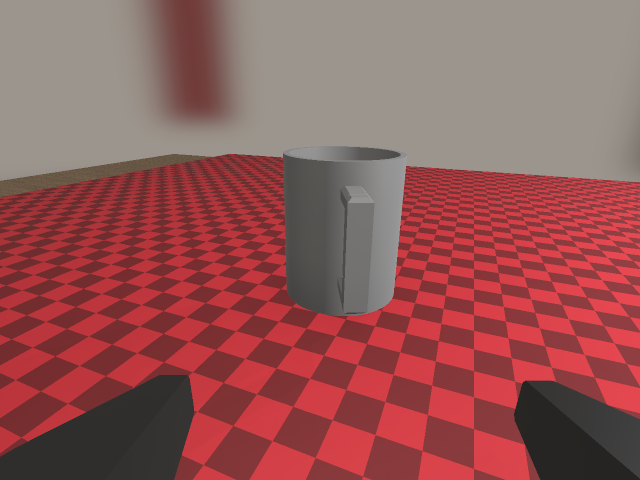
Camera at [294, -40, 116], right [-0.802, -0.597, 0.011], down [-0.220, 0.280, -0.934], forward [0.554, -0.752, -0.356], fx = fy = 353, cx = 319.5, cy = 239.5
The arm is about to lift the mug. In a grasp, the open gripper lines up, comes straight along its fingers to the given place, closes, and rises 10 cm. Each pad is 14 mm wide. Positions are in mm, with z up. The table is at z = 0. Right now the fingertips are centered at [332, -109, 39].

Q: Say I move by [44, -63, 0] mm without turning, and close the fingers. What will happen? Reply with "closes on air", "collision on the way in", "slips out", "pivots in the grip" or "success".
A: success
